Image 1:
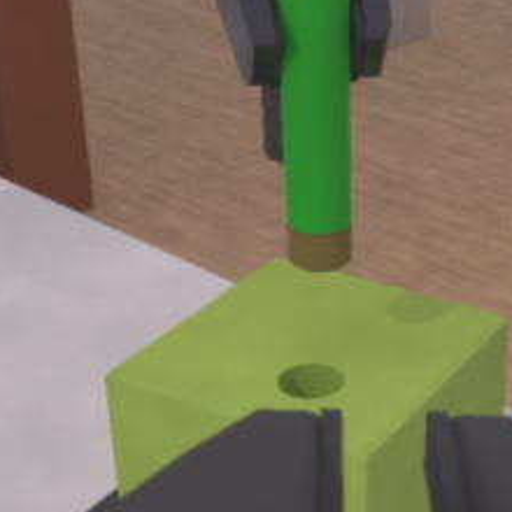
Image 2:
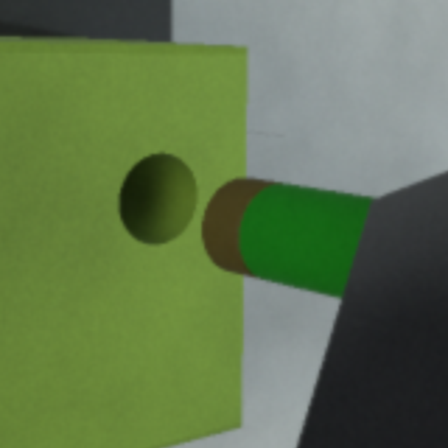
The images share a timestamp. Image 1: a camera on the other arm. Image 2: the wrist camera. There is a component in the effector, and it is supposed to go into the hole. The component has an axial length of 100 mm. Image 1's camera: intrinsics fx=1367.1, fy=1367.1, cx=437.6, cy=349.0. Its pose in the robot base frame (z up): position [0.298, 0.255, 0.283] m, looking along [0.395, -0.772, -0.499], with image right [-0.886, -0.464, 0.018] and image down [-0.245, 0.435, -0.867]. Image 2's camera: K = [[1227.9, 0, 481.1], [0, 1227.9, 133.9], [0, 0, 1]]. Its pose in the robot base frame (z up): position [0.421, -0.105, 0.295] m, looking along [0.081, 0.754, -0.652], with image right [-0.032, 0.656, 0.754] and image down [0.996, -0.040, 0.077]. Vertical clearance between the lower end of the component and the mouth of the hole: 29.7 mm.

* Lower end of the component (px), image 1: [320, 259]
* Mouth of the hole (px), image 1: [310, 380]
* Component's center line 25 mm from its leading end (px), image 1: [317, 159]
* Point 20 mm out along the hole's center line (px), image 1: [308, 307]
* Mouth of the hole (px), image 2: [159, 199]
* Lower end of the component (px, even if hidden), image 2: [237, 224]
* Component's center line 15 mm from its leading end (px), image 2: [300, 236]
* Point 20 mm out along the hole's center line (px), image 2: [229, 212]
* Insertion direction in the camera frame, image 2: [-0.75, -0.08, 0.65]
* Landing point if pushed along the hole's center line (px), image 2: [129, 202]
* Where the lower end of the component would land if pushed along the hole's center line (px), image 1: [323, 369]

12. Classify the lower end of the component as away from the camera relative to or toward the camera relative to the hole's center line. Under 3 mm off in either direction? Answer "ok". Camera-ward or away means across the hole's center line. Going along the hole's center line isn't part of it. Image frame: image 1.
Away

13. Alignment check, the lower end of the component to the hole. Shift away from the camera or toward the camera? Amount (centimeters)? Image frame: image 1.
Toward, 0.50 cm
